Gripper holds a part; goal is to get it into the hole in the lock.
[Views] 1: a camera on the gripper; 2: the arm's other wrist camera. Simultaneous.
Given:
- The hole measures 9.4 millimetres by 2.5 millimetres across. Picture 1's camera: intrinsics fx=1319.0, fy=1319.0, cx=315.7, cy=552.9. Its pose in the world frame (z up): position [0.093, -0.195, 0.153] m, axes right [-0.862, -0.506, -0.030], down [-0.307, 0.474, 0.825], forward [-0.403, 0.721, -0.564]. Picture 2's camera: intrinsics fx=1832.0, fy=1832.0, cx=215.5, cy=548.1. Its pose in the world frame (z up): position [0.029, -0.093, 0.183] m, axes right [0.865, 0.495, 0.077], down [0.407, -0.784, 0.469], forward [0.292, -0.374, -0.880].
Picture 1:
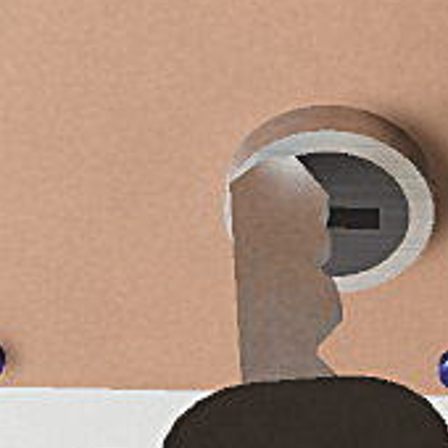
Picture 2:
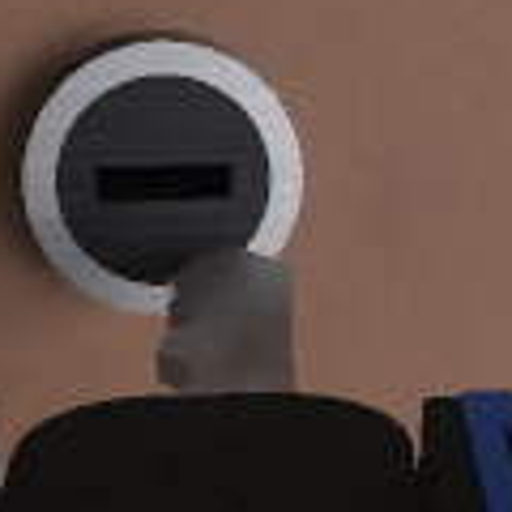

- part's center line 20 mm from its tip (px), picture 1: (294, 330)
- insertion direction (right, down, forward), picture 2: [-0.08, -0.47, 0.88]

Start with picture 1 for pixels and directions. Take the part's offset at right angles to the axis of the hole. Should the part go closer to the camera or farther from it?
Farther

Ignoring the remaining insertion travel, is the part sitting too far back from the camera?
No.
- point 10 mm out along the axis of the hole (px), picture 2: (171, 228)
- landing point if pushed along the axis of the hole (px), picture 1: (279, 164)
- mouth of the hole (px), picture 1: (328, 217)
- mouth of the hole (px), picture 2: (163, 182)
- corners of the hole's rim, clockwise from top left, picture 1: (277, 205), (380, 207), (379, 228), (277, 226)

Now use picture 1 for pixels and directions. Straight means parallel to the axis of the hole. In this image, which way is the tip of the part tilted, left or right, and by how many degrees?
Left, 6.1 degrees

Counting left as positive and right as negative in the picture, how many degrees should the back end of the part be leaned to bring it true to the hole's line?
6.1°
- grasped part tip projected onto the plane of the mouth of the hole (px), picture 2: (227, 263)
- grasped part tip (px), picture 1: (279, 166)
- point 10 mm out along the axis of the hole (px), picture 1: (325, 294)
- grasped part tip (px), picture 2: (227, 264)
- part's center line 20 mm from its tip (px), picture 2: (220, 374)

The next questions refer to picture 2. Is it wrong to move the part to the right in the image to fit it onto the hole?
Yes
